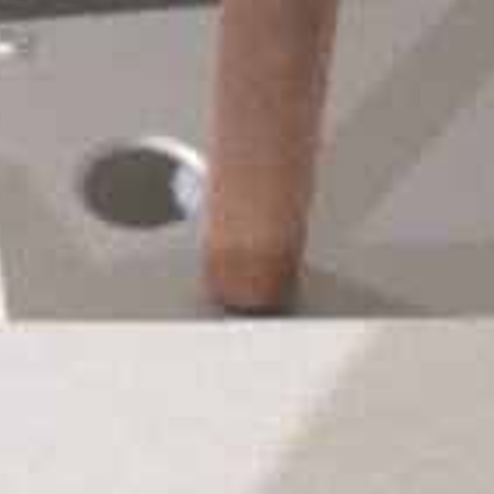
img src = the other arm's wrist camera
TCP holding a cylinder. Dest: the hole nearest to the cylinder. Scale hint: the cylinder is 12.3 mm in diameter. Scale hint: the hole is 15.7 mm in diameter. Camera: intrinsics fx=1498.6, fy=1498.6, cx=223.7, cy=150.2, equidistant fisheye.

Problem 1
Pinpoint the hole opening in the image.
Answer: (142, 181)
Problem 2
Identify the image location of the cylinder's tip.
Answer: (250, 278)
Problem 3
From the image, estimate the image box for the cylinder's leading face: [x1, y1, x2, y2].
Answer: [212, 250, 289, 307]
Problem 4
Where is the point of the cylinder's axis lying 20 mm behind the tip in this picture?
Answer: (263, 161)
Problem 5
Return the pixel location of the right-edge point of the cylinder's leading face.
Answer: (289, 281)
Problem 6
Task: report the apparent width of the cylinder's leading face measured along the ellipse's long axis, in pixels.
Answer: 77
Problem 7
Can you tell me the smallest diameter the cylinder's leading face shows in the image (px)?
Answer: 57
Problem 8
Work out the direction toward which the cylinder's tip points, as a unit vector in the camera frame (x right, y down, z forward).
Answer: [-0.06, 0.73, 0.68]
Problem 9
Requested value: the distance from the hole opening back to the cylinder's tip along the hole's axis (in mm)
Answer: 0.2
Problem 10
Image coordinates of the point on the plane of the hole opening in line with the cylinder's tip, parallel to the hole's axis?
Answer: (250, 279)
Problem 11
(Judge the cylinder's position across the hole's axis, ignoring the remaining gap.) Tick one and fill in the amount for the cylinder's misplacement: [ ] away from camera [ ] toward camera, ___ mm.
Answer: Toward camera, 16.1 mm
